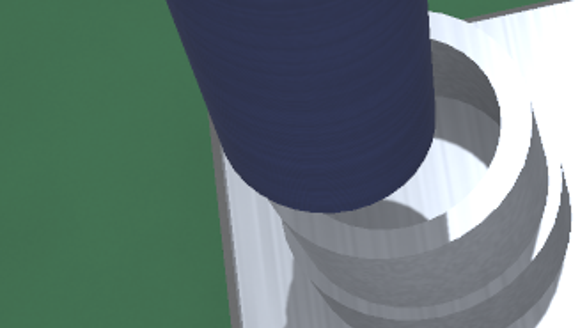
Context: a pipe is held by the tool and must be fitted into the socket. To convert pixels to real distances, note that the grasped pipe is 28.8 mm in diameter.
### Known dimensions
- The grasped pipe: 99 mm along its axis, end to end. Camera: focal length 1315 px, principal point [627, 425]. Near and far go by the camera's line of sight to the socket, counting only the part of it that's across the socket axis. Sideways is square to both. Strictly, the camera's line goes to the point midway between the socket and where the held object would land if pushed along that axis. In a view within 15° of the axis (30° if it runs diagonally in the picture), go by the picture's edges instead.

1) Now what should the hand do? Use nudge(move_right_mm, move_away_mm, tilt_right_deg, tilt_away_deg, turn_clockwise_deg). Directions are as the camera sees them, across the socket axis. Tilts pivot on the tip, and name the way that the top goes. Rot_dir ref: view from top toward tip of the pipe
nudge(7.0, 0.9, -9, 5, 0)
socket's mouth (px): [392, 130]
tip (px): [327, 116]
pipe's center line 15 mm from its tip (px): [313, 52]
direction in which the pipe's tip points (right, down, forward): [-0.10, 0.30, 0.95]
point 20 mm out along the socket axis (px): [353, 48]
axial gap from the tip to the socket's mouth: 1.09 cm
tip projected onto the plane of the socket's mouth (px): [350, 157]
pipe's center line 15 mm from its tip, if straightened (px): [291, 51]
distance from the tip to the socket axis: 0.71 cm
